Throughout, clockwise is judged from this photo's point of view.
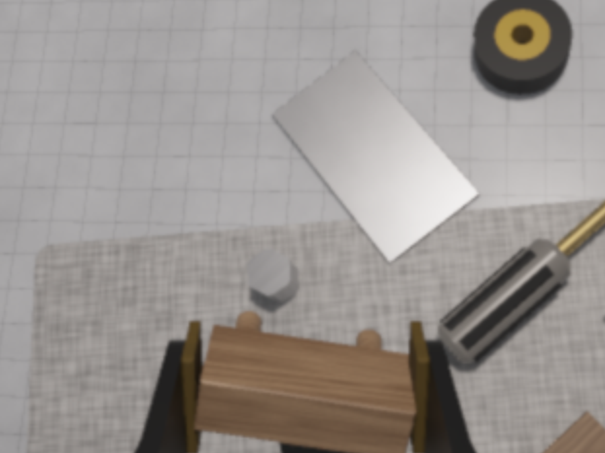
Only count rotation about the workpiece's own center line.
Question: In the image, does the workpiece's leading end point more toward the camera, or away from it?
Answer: Away
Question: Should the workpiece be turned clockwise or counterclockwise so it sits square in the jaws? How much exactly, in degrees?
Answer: 9 deg counterclockwise
